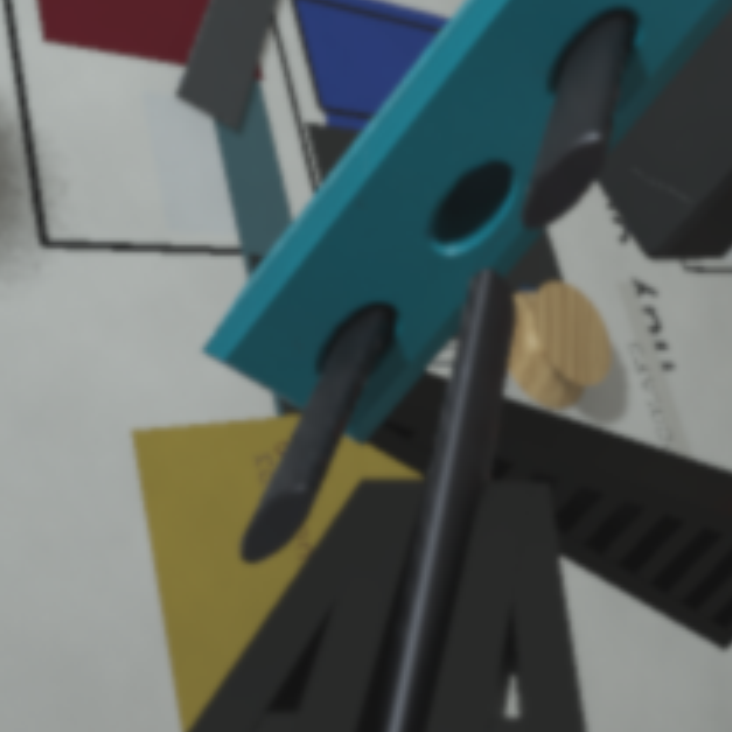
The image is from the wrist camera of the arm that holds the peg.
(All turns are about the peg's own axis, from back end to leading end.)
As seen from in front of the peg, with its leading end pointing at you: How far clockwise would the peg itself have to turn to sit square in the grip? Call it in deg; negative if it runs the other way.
0
